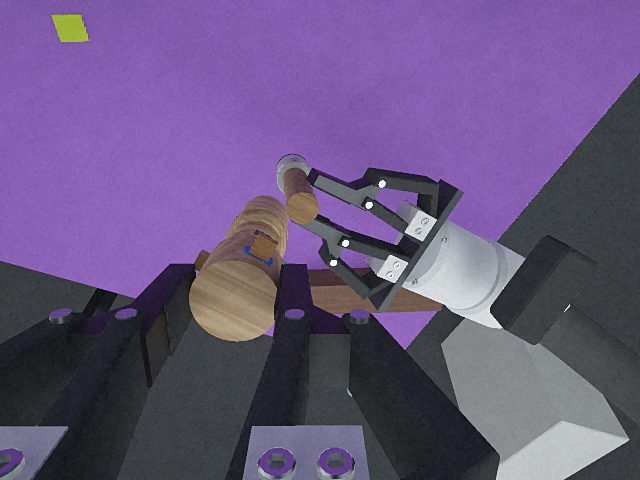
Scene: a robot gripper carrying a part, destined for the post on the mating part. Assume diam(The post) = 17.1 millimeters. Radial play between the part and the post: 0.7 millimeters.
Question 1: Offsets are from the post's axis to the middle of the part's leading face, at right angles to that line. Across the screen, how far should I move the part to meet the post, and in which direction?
20 mm to the right

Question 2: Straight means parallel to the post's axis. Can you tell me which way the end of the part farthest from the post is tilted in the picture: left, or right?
Left
